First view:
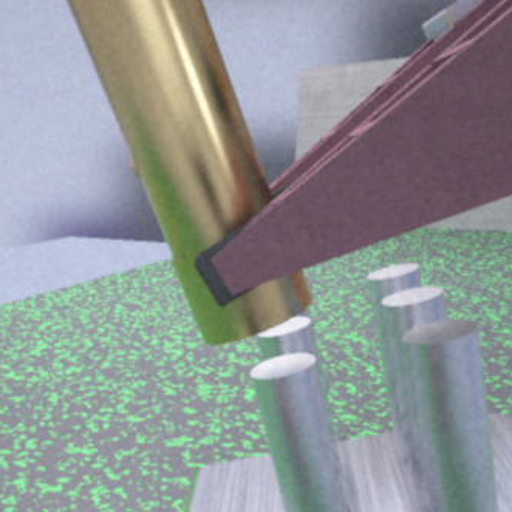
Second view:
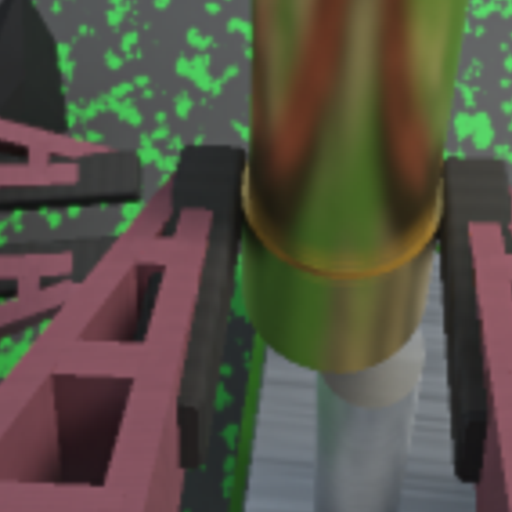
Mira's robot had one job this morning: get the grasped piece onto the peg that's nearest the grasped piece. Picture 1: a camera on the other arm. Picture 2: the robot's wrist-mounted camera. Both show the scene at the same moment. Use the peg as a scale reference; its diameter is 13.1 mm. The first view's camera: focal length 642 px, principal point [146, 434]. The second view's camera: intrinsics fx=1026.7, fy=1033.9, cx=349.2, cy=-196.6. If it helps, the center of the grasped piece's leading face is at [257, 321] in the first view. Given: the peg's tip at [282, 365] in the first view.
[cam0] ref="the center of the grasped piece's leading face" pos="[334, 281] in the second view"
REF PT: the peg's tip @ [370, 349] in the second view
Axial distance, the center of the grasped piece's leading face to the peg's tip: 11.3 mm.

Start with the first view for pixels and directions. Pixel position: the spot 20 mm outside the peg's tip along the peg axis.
[259, 267]

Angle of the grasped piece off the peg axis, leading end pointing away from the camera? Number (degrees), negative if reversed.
-2

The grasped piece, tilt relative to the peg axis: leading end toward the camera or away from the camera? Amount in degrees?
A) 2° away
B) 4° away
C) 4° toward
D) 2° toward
D

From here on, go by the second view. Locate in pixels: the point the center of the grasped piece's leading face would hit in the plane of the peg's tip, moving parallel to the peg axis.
[333, 325]

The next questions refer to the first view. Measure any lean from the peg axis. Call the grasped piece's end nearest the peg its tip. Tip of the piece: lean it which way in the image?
Left

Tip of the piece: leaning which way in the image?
Right

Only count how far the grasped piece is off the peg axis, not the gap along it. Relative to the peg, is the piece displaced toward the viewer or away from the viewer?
Toward the viewer

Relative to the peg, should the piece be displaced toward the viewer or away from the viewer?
Away from the viewer

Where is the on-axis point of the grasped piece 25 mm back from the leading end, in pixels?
[207, 191]

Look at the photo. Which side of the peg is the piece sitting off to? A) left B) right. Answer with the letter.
A

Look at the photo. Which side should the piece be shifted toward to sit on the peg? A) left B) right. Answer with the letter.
B

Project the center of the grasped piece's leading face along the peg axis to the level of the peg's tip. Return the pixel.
[270, 376]
